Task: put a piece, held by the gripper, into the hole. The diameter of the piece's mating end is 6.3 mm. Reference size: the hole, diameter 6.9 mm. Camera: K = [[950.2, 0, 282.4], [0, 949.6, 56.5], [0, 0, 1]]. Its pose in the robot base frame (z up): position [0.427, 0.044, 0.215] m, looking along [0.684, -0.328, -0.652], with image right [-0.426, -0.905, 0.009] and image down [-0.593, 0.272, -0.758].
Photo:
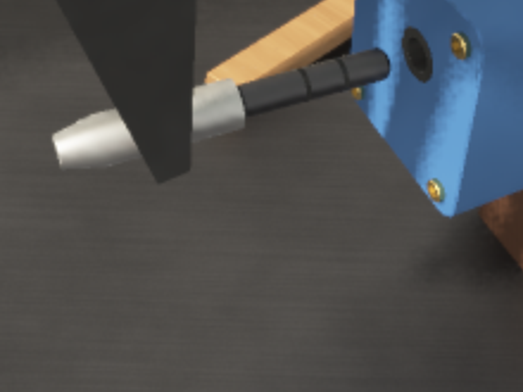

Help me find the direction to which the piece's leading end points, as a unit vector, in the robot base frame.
[-0.05, -1.00, 0.00]
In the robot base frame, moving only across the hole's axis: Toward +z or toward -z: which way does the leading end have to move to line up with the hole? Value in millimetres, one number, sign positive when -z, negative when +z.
0
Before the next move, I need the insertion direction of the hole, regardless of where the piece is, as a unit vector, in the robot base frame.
[0.00, -1.00, 0.00]
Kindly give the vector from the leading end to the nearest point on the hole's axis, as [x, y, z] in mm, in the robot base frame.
[-0.9, 0.0, 0.3]
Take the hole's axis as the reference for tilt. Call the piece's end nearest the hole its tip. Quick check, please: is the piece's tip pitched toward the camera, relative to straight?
Yes
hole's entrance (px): (417, 54)
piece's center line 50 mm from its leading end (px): (127, 132)
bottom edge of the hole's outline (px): (422, 71)
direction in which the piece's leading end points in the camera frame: [0.93, -0.24, 0.29]
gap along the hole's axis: 6 mm
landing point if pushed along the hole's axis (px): (414, 53)
